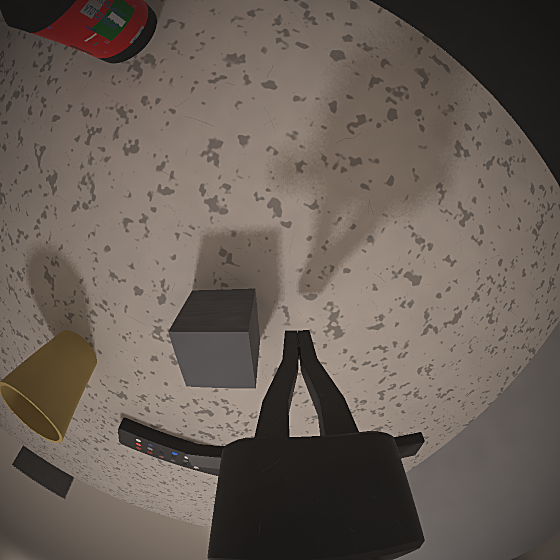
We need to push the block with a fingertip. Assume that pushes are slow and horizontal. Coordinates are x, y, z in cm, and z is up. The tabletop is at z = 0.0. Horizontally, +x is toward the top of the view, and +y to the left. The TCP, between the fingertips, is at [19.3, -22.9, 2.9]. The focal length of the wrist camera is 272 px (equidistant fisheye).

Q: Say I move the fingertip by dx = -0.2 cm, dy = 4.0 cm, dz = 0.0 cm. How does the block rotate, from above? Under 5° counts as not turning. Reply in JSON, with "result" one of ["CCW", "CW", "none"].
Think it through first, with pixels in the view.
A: The push goes from [297, 336] to [237, 338].
In the view, it goes mostly left.
The center of mass is at [220, 336].
The push's line passes through the center of mass.
Pushing left, through the center of mass, slides it with almost no turn.
Answer: {"result": "none"}

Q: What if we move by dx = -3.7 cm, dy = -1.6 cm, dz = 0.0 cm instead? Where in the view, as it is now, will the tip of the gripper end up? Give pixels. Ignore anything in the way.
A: [316, 375]
